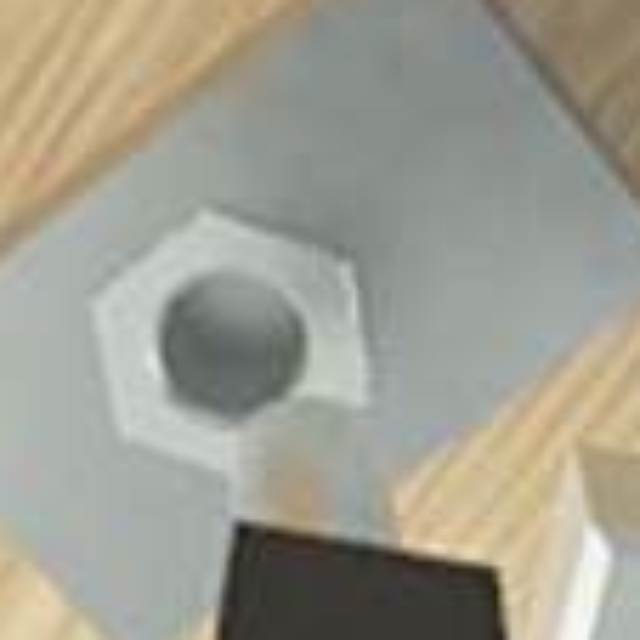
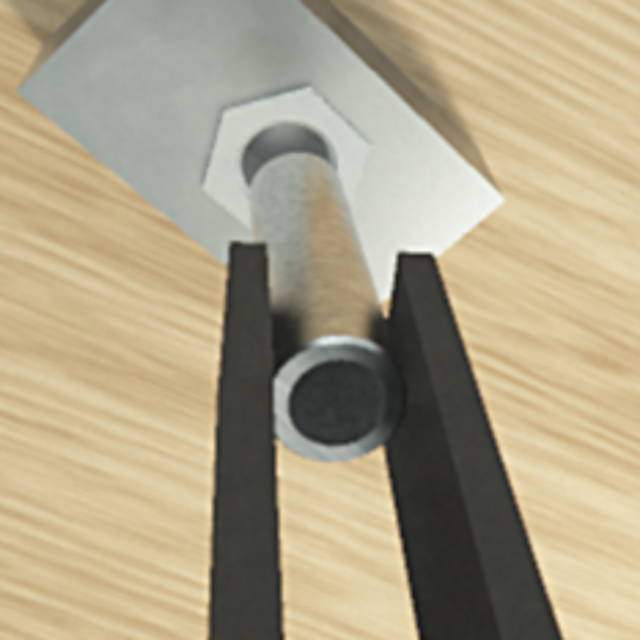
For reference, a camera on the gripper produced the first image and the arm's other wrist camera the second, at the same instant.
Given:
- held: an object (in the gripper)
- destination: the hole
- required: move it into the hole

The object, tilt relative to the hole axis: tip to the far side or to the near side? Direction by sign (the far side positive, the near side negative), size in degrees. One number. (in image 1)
-1
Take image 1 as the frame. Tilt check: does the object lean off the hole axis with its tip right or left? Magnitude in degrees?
6° left
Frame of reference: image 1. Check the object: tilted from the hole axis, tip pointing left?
yes
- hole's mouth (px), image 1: [232, 350]
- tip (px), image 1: [306, 465]
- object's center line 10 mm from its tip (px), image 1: [313, 508]
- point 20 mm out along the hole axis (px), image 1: [219, 413]
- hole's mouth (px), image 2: [286, 167]
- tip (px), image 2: [296, 198]
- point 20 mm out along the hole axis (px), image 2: [290, 218]
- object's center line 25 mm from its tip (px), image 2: [310, 266]
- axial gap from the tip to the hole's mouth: 30.7 mm
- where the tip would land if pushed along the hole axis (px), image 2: [288, 121]
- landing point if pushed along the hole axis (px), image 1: [315, 362]
